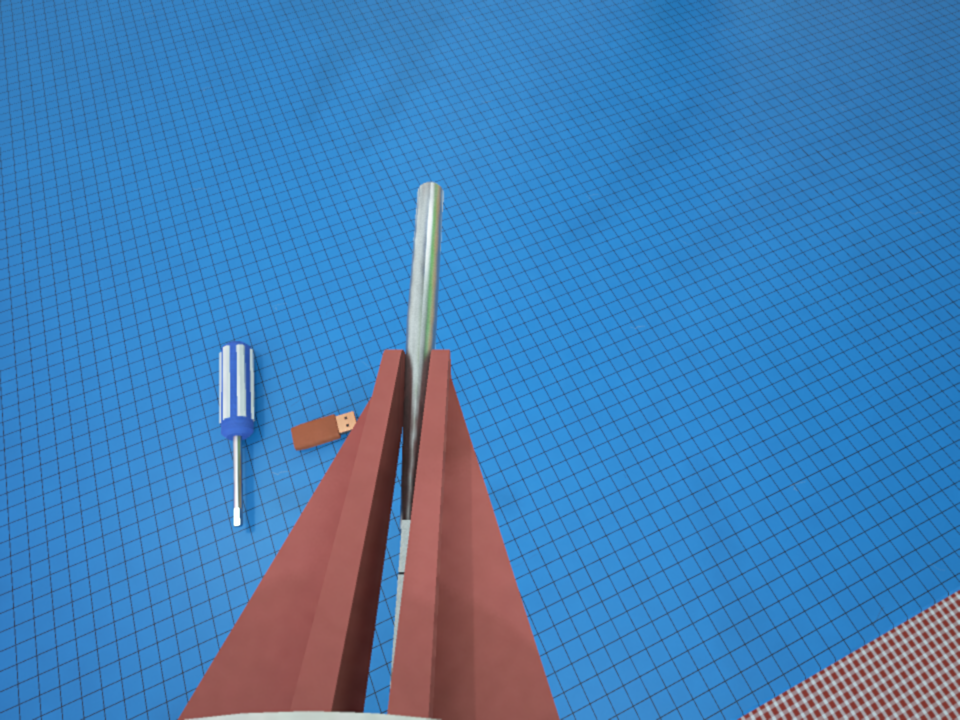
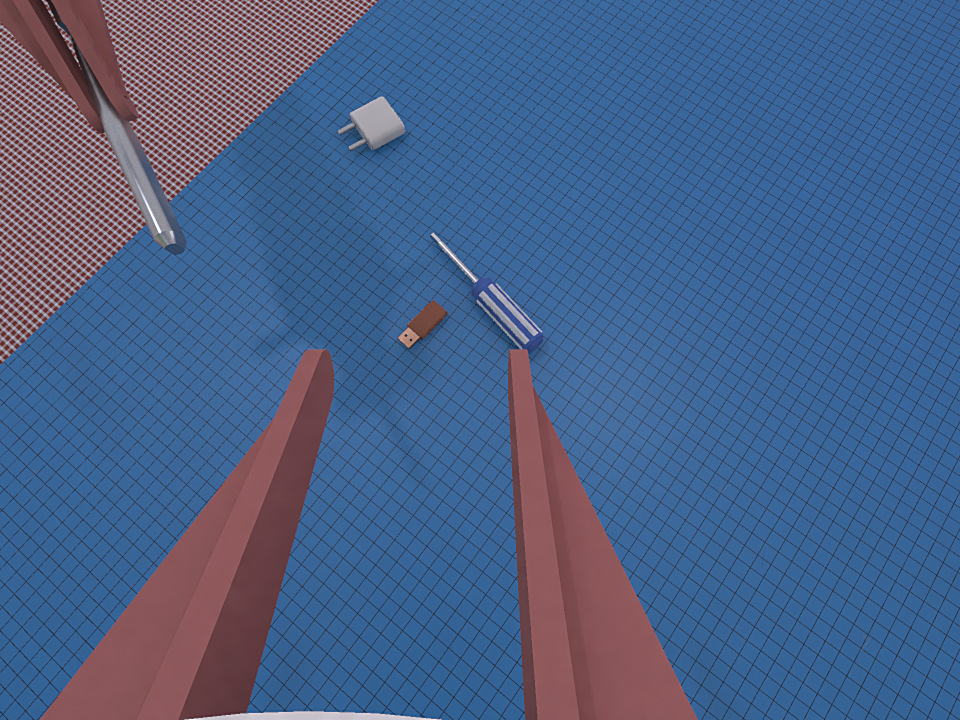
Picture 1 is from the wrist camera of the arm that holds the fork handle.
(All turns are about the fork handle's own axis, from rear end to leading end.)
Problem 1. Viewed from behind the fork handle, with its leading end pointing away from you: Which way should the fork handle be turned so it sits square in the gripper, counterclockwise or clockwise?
counterclockwise
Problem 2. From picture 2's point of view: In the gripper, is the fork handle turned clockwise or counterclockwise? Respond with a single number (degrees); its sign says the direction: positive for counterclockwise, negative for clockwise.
5
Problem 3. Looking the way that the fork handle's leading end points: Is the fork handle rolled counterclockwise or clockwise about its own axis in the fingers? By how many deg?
clockwise, 5 degrees
